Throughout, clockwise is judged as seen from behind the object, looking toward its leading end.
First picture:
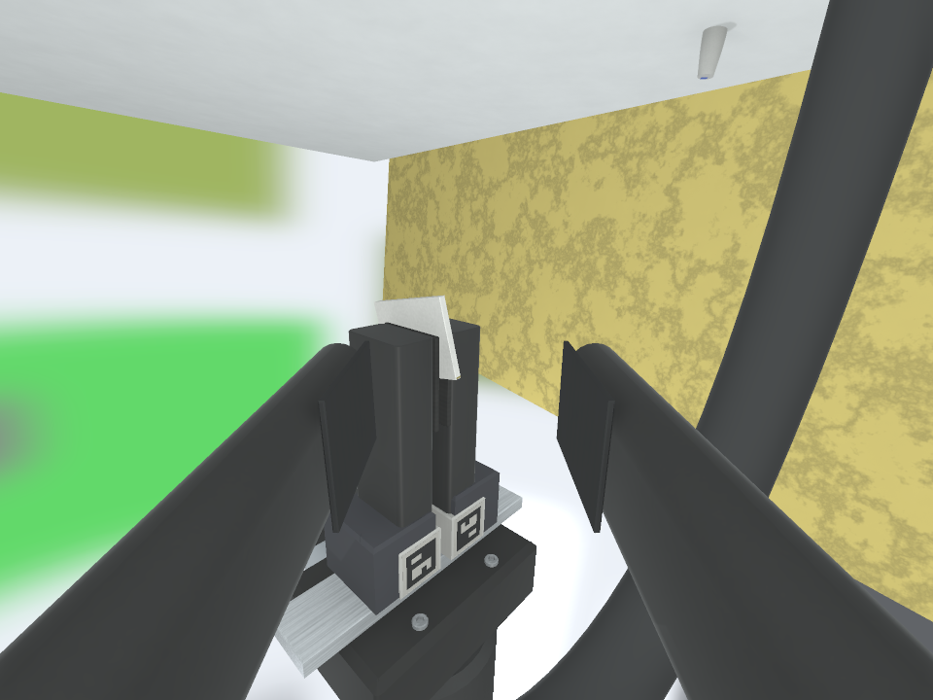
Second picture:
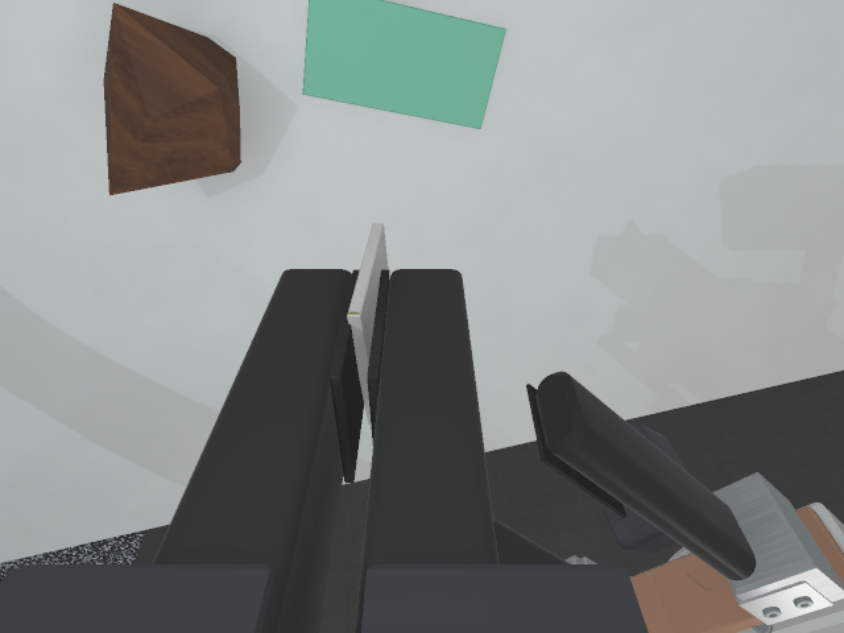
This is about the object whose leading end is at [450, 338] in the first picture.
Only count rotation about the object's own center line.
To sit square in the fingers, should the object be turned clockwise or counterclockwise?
counterclockwise
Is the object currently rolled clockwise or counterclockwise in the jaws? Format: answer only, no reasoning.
clockwise
